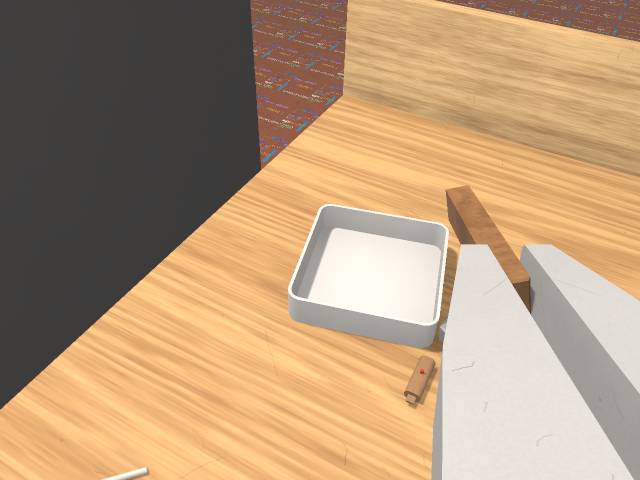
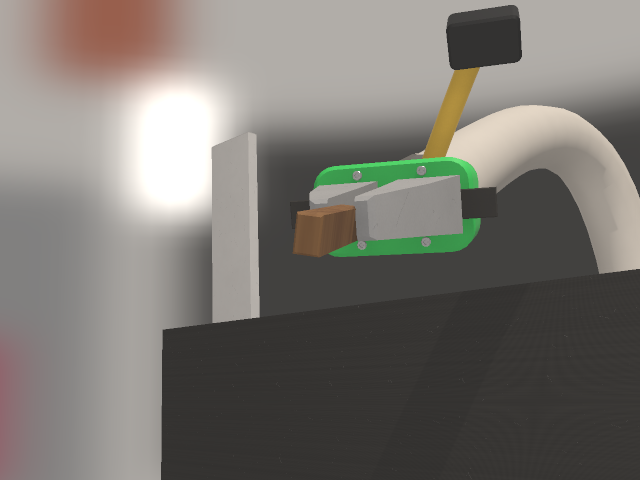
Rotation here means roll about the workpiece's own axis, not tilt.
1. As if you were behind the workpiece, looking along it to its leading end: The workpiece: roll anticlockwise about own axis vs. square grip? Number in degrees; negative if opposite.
11

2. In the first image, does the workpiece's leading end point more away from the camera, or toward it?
Away

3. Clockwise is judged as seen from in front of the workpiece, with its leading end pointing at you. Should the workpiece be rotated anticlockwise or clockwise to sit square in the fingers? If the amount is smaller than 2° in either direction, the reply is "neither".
Anticlockwise

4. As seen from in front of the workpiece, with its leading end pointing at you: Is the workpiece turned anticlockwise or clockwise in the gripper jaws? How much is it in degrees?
11° clockwise
